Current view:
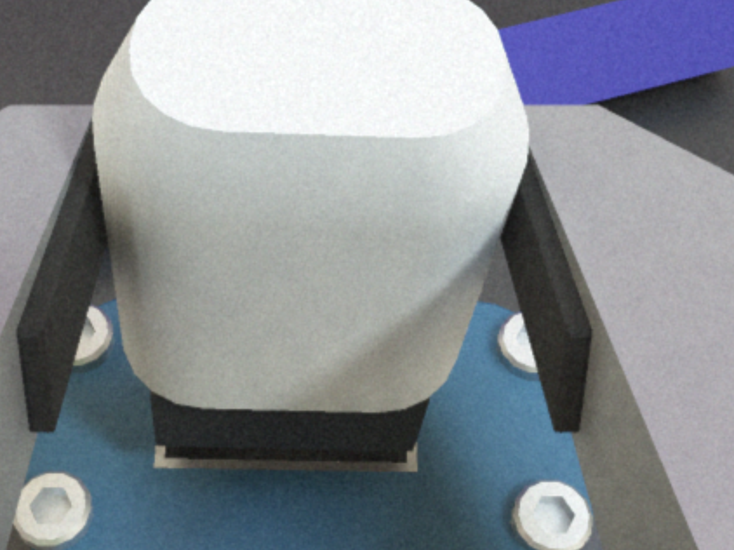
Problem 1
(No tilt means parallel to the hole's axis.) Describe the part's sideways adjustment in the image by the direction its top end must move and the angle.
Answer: Left, 3°
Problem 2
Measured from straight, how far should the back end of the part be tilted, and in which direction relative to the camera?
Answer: 2°, away from the camera
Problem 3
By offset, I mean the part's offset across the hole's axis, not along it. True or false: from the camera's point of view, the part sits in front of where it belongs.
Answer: True
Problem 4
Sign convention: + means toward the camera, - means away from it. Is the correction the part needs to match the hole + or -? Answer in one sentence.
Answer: The correction is -.
